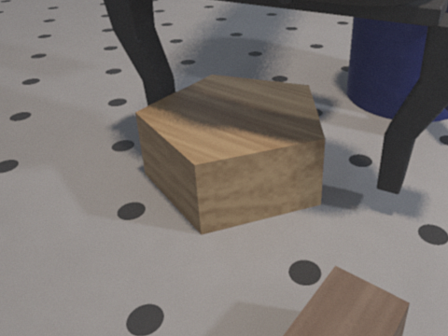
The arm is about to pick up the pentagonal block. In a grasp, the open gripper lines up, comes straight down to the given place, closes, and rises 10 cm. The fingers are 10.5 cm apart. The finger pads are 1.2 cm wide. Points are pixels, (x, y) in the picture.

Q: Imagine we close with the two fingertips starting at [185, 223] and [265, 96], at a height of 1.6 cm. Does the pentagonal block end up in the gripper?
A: Yes.
